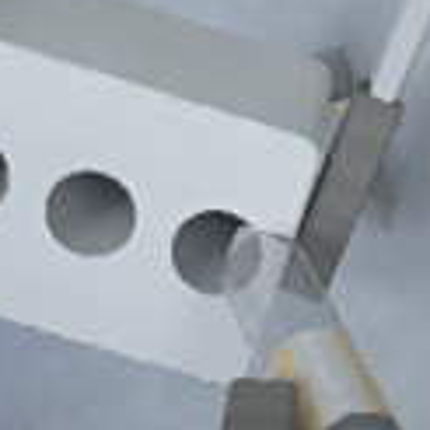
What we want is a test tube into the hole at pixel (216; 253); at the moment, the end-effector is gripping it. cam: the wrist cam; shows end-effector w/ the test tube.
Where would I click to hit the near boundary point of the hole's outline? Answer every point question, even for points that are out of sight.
[229, 212]
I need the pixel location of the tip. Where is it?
[245, 235]
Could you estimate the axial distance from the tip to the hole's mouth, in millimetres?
13
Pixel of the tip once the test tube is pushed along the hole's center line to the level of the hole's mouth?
[253, 208]
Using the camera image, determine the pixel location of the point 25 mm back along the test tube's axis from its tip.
[287, 319]
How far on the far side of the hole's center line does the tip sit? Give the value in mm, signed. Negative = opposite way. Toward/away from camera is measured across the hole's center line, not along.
-9
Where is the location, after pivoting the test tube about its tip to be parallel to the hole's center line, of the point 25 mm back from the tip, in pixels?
[227, 297]
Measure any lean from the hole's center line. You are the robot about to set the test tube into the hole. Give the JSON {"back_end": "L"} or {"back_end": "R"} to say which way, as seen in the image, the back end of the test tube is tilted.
{"back_end": "R"}
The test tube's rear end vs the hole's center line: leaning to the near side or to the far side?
far side
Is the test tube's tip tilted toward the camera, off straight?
Yes.
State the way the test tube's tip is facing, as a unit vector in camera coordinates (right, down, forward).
[-0.30, -0.42, 0.86]
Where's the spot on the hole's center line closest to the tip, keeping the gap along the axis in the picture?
[206, 282]
